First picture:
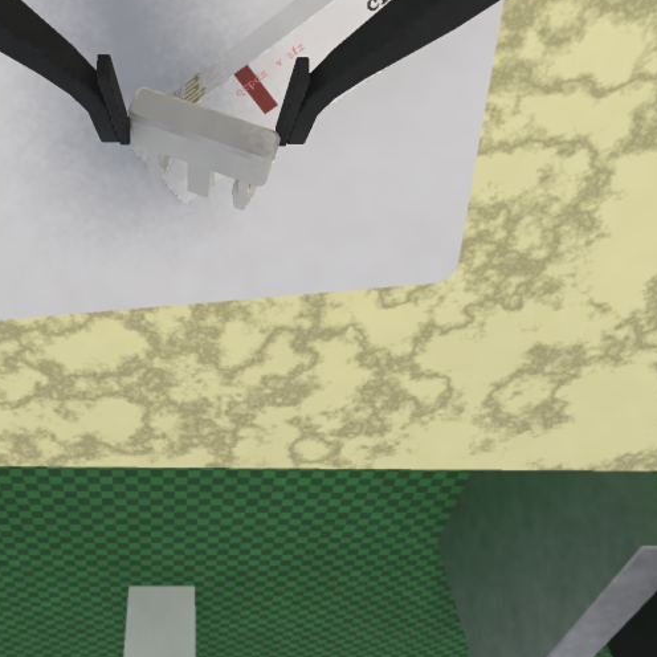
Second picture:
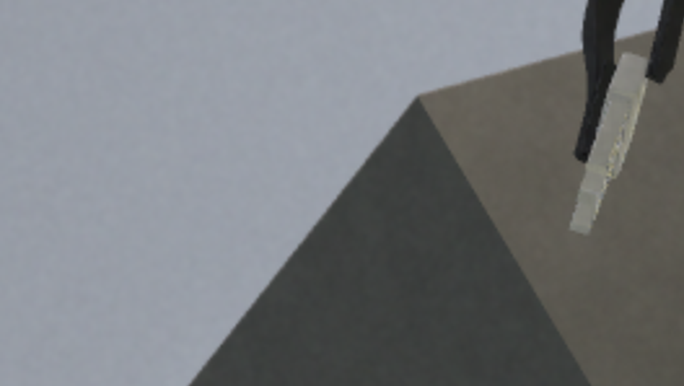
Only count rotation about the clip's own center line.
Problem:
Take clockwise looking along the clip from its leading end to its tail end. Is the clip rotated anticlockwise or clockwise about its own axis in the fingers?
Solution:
anticlockwise
